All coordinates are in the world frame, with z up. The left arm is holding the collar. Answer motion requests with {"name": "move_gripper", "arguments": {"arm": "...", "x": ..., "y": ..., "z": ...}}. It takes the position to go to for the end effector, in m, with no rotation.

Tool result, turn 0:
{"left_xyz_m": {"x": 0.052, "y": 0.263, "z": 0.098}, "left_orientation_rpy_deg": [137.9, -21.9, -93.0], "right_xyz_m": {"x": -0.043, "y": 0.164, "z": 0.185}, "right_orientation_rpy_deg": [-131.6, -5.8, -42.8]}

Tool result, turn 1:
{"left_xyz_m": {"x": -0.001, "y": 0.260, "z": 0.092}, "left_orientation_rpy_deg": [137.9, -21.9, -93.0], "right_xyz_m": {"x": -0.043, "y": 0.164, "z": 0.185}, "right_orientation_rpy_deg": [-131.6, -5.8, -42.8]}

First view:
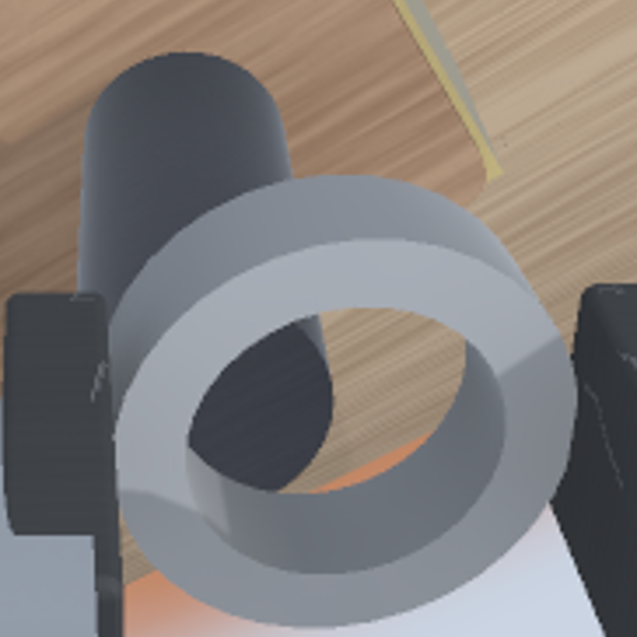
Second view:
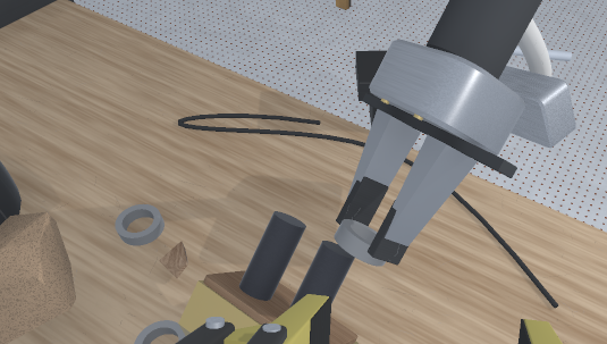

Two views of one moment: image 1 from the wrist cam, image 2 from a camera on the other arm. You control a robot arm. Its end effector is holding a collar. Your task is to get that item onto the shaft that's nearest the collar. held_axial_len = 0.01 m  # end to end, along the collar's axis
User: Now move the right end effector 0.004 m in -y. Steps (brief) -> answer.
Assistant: Now at {"x": -0.043, "y": 0.164, "z": 0.185}
Move by {"x": 0.000, "y": -0.004, "z": 0.000}
x: -0.043 + 0.000 = -0.043
y: 0.164 - 0.004 = 0.160
z: 0.185 + 0.000 = 0.185
=> {"name": "move_gripper", "arguments": {"arm": "right", "x": -0.043, "y": 0.160, "z": 0.185}}
